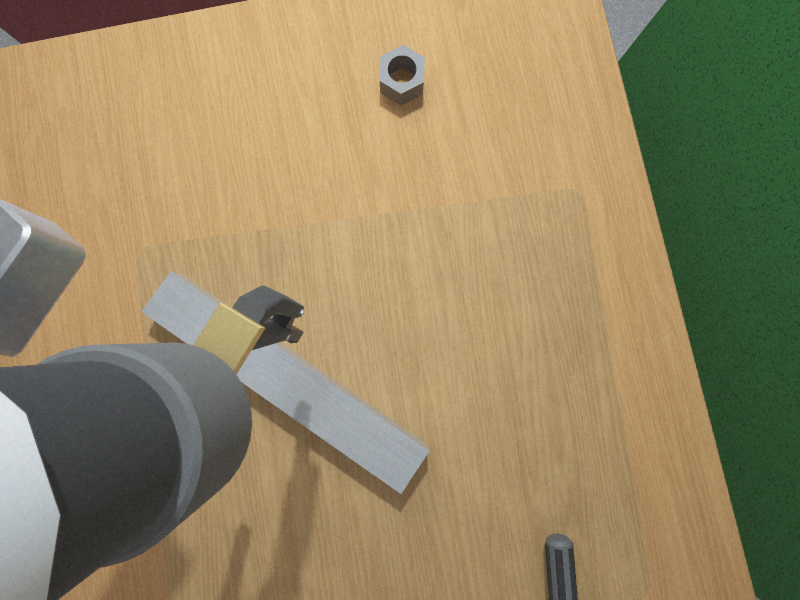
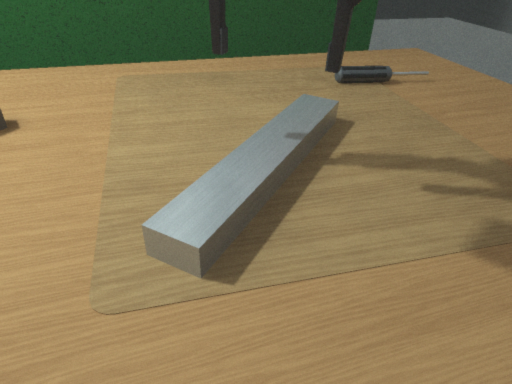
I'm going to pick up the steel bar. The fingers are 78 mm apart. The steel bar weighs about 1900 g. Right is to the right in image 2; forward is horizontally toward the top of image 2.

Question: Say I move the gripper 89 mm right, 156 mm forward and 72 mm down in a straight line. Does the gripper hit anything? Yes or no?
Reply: No
